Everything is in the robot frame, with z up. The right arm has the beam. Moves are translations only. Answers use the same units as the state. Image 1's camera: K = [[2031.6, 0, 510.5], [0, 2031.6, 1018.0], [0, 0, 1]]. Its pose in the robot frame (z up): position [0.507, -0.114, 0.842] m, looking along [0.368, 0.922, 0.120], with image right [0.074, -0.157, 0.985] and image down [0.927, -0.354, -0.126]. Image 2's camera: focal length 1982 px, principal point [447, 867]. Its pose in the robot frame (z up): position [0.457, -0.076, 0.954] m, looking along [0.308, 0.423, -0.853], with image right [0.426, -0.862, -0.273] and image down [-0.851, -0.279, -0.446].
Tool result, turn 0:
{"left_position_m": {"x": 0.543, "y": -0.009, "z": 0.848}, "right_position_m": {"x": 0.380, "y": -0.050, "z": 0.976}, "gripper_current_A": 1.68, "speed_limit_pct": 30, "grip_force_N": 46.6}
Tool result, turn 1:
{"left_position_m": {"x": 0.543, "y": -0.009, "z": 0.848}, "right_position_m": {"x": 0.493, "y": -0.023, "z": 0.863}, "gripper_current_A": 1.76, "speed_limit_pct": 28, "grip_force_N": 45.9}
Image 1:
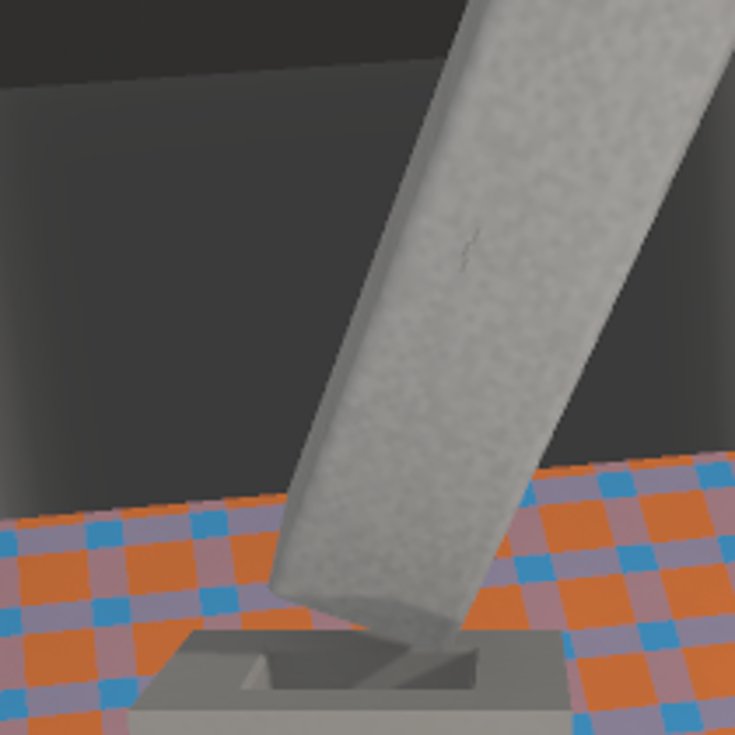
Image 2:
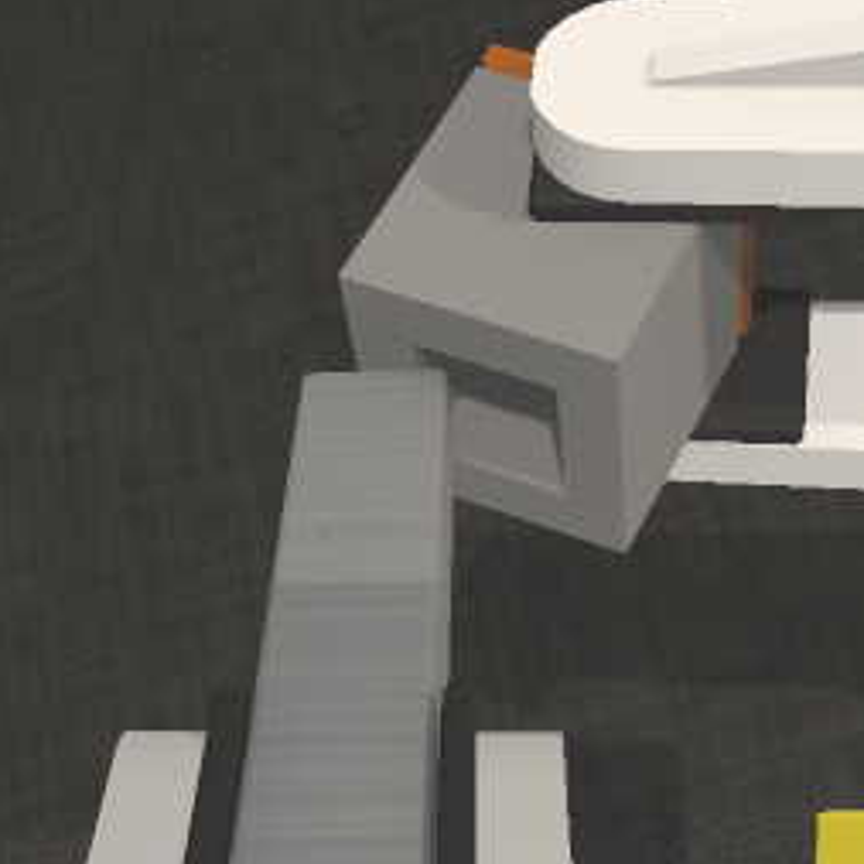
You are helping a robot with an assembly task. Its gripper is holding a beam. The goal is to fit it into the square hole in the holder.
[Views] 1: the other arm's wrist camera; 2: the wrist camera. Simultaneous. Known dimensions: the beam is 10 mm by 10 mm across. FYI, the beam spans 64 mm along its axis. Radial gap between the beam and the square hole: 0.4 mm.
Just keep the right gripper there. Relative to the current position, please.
{"x": 0.000, "y": 0.000, "z": 0.000}
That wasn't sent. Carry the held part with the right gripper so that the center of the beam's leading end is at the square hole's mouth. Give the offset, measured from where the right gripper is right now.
{"x": 0.004, "y": -0.007, "z": -0.001}
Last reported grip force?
45.9 N
